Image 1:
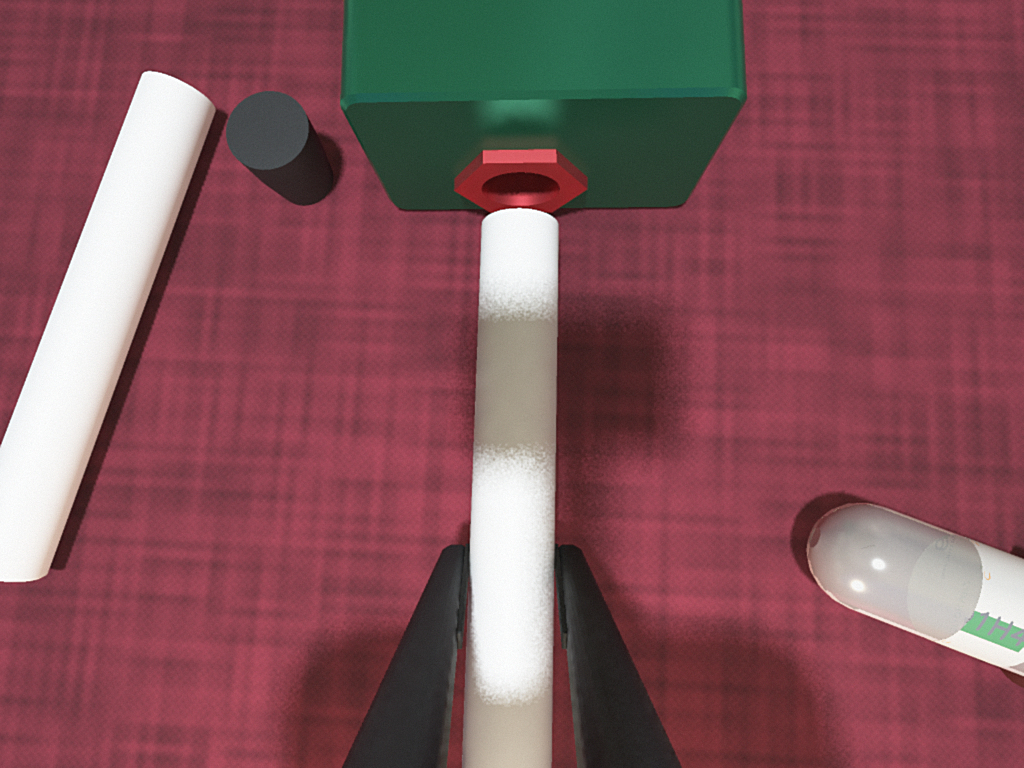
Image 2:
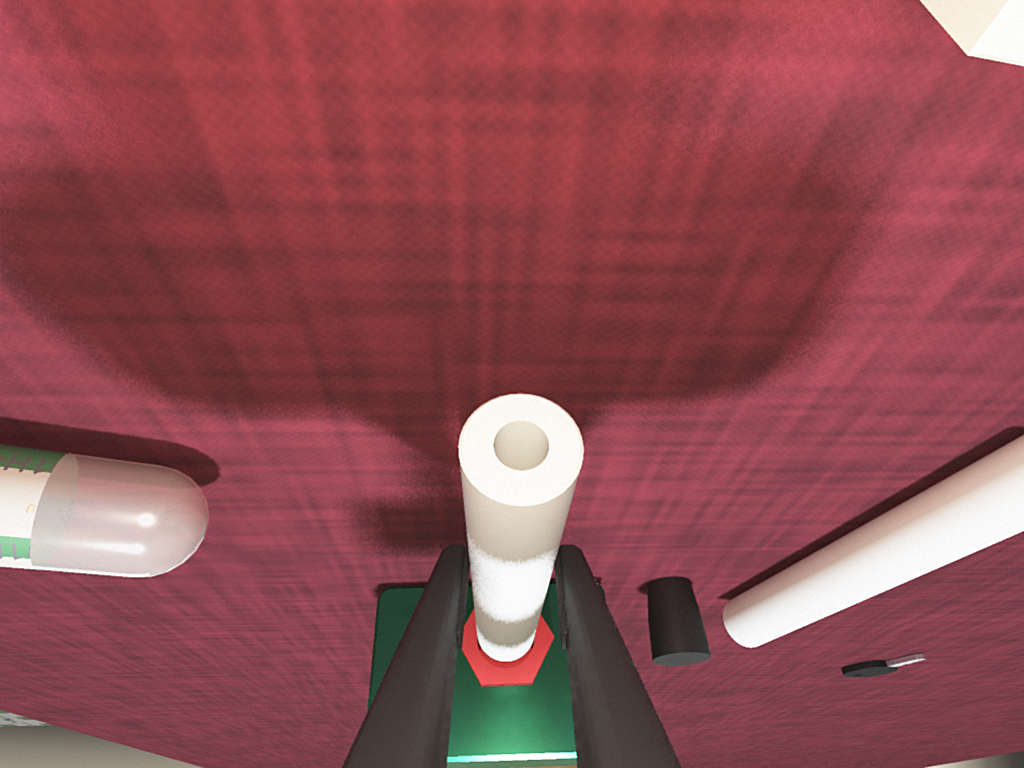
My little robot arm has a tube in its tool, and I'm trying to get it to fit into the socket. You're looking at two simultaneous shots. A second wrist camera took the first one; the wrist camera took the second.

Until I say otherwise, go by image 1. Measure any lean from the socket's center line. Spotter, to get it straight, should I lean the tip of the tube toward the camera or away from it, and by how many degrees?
Toward the camera, 3°
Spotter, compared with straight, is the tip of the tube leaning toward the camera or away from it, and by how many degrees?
Away from the camera, 3°
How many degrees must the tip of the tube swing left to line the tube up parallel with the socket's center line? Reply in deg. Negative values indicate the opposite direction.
1
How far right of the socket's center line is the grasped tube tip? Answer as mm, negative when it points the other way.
-0.1
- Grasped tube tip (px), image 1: x=520, y=226
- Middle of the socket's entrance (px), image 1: x=520, y=189
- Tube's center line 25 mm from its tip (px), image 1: x=517, y=322
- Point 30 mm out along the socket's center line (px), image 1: x=520, y=306
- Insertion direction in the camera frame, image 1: [0.00, -0.99, 0.13]
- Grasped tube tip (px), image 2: x=505, y=630
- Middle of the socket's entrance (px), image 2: x=505, y=637
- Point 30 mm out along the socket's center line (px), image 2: x=504, y=612
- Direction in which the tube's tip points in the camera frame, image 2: [-0.03, 0.53, 0.85]
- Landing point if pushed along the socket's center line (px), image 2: x=506, y=637
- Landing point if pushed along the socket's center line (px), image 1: x=520, y=190
